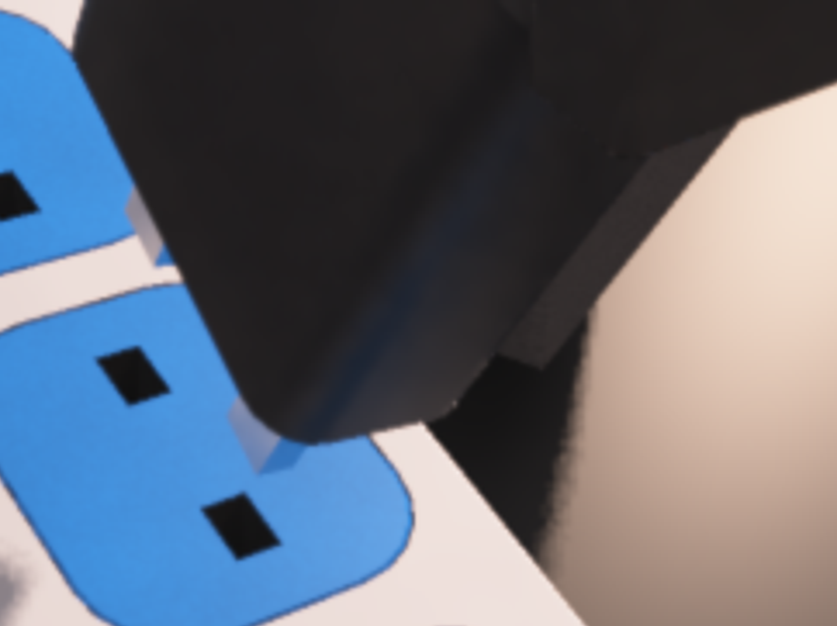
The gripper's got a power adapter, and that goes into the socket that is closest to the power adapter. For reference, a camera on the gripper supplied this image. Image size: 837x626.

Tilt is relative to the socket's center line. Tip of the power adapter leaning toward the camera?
No
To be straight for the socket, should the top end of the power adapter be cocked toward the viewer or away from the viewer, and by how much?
Away from the viewer, 9°
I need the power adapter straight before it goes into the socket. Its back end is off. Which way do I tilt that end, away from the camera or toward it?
Away from the camera.
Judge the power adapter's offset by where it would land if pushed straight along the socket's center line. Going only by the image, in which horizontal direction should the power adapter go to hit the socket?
Leftward
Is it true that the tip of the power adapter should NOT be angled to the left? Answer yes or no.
yes
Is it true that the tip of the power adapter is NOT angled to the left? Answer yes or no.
no
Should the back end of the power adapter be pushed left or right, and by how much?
Left, 16°
